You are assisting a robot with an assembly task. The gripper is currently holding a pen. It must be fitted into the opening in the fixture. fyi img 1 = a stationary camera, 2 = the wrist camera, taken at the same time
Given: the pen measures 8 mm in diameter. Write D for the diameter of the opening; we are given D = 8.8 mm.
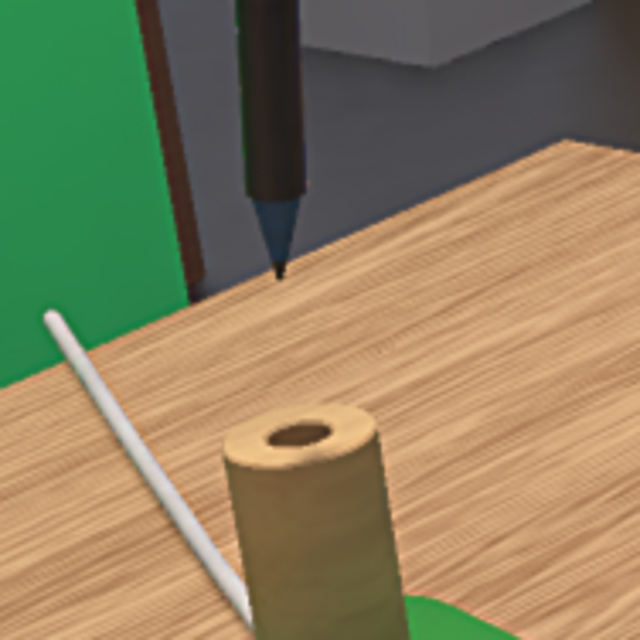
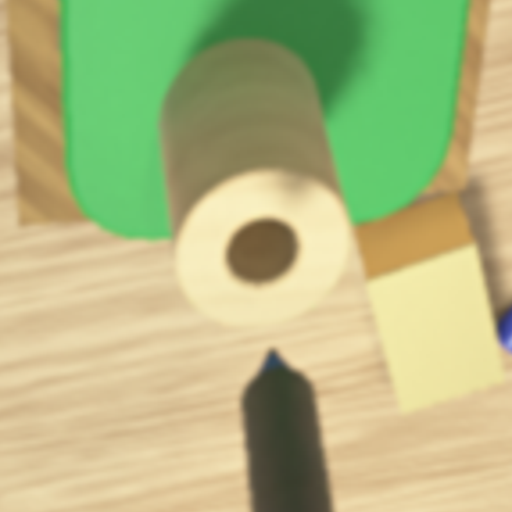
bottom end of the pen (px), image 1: [280, 279]
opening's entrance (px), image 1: [298, 433]
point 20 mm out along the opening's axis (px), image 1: [274, 288]
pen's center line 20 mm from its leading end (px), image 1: [273, 131]
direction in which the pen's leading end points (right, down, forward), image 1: [0.03, 0.83, 0.56]
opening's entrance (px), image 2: [262, 252]
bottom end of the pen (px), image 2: [271, 350]
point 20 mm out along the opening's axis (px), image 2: [280, 345]
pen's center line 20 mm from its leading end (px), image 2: [282, 435]
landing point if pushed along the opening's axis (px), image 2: [254, 253]
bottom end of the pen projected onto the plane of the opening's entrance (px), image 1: [305, 430]

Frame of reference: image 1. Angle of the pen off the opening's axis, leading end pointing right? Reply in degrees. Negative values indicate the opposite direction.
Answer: -6

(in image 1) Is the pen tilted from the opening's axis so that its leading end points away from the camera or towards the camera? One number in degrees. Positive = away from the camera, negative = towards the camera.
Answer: 5

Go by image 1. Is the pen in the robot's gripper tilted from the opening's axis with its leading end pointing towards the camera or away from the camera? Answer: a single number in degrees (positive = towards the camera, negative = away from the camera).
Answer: -5

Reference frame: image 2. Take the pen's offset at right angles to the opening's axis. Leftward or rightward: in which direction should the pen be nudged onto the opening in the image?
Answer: Rightward

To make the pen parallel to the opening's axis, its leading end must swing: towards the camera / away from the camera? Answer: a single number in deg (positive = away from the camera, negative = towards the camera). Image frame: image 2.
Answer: -8

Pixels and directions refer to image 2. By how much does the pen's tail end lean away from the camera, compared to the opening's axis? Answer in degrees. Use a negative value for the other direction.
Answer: -8
